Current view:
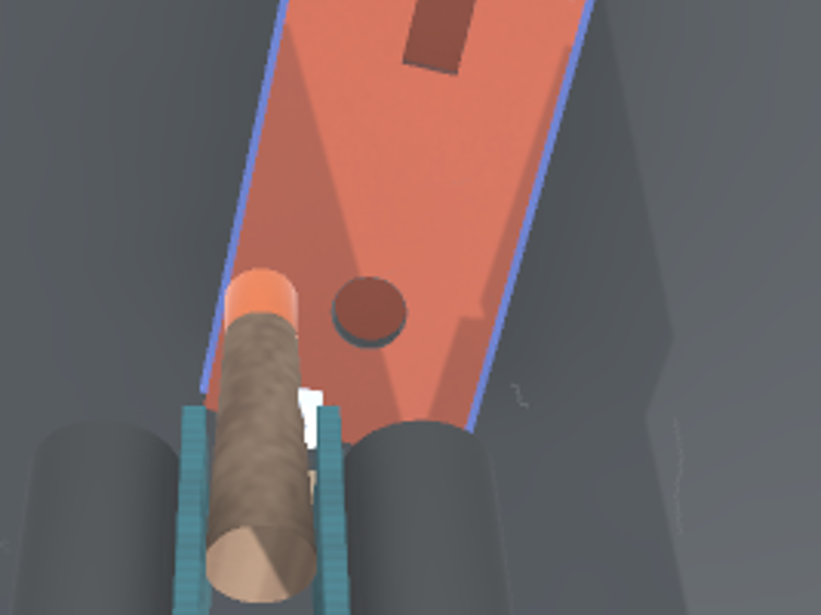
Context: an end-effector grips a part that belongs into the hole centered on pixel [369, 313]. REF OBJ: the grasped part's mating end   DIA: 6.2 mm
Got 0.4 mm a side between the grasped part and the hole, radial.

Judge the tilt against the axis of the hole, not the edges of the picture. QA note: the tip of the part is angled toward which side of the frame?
Left

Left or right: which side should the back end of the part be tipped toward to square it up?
Left

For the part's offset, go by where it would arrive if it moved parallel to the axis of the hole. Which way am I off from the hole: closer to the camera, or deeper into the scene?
Closer to the camera.

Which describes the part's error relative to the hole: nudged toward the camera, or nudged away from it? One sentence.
It's nudged toward the camera.

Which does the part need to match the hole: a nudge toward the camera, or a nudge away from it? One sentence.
It needs a nudge away from the camera.

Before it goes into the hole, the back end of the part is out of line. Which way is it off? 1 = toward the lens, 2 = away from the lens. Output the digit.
2

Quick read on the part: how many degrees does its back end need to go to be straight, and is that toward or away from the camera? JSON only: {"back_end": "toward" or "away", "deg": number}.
{"back_end": "toward", "deg": 20}

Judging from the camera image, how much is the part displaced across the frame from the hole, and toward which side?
9.9 mm toward the left

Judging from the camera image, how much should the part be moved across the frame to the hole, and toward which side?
9.9 mm toward the right

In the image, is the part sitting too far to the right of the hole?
No
